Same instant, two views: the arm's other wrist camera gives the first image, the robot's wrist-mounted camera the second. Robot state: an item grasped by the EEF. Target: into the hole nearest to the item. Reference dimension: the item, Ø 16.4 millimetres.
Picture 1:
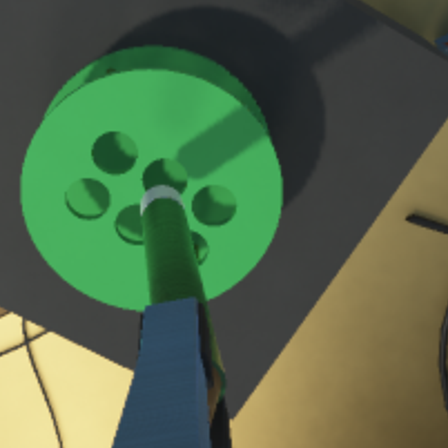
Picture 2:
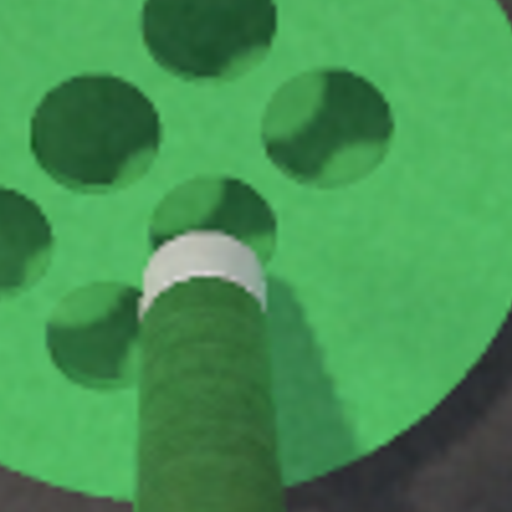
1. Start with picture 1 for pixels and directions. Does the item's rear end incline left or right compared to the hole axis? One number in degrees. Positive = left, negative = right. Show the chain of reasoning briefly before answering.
Leading end at (161, 204)
50 mm back along its center line: (170, 258)
If it were straight, that would be at (158, 266)
The difference has a component of 12.0 px right
At about 3.06 px/mm, that's 12.0 / 3.06 = 3.9 mm
Its rear end leans asin(3.9 / 50) = 4° that way, so its leading end points left
So: -4
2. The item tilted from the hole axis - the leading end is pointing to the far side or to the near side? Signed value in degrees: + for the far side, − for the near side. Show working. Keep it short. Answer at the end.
Leading end at (161, 204)
50 mm back along its center line: (170, 258)
If it were straight, that would be at (158, 266)
The difference has a component of 8.6 px to the near side
At about 2.74 px/mm, that's 8.6 / 2.74 = 3.1 mm
Its rear end leans asin(3.1 / 50) = 4° that way, so its leading end points to the far side
So: 4
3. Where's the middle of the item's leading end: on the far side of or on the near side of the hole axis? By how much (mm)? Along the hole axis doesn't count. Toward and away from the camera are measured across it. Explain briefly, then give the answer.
Picture 1: leading end at (161, 204), hole at (165, 179)
Picture 2: leading end at (203, 281), hole at (213, 234)
Let g be the gap along the axis, d the offset away from picture 1's camera, and s the offset to the right in picture 1
s ≈ -0.9 mm
In picture 1 it looks 9.6 mm out along the axis: 0.38 g + 0.93 d = 9.6
In picture 2 it looks 6.7 mm out along the axis: 0.34 g - 0.22 d + 0.92 s = 6.7
Solving: g = 22.8 mm, d = 1.0 mm
So: 1.0 mm to the far side
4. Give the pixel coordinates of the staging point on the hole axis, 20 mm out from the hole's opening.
(164, 199)
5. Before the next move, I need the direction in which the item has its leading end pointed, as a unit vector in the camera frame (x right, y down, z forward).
[-0.07, -0.26, 0.96]
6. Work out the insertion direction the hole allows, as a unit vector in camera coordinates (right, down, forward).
[0.01, -0.32, 0.95]
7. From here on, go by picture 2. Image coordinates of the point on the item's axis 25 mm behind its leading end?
(205, 371)
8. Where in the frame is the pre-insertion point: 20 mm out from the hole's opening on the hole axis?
(209, 282)
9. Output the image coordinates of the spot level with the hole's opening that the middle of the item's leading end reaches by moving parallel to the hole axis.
(208, 227)
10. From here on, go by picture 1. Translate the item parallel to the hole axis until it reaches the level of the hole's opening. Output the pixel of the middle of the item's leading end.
(162, 182)
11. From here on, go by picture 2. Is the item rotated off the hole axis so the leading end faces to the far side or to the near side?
near side
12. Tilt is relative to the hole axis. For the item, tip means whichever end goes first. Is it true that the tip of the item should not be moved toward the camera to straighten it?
Yes
